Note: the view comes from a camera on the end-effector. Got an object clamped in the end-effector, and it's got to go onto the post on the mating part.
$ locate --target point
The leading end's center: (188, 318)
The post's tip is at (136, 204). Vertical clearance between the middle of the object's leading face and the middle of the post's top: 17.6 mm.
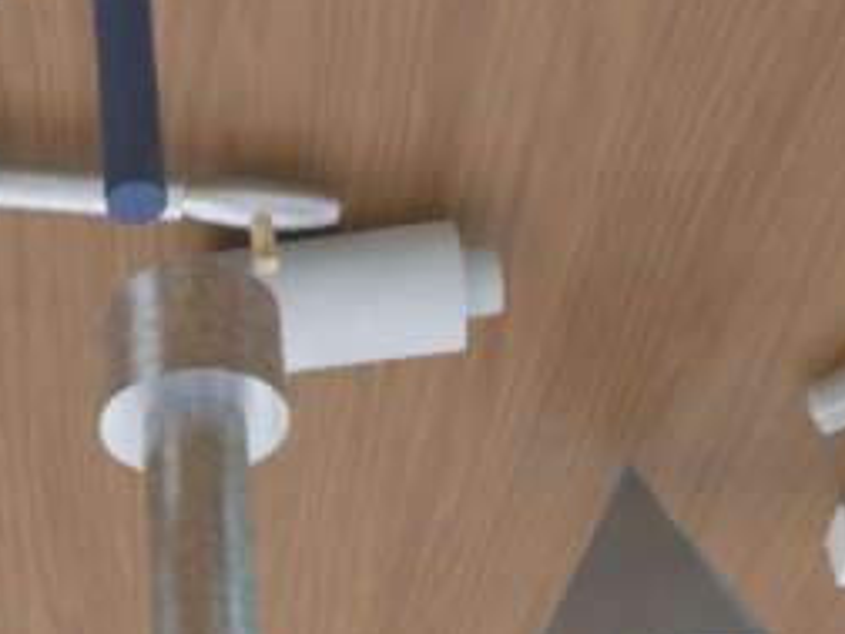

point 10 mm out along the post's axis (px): (143, 299)
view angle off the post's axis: 48 deg
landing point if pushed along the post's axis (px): (173, 142)

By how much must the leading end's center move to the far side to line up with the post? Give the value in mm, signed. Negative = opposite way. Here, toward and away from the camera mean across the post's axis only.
+6.8
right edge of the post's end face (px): (167, 201)
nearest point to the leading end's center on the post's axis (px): (148, 376)
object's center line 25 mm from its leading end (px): (203, 611)

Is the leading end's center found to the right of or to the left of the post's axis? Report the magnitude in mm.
right, 3.4 mm

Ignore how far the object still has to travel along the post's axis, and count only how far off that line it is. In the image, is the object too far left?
No
